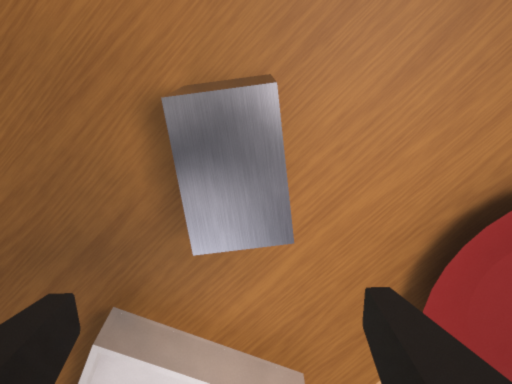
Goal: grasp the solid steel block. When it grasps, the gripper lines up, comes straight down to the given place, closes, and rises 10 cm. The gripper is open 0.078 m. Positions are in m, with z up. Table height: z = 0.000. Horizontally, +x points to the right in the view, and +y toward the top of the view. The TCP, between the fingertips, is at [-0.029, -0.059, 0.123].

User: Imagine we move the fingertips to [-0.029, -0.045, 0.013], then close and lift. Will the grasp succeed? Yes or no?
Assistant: Yes

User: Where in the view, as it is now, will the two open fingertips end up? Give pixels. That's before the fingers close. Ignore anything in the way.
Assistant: [160, 159] and [310, 156]
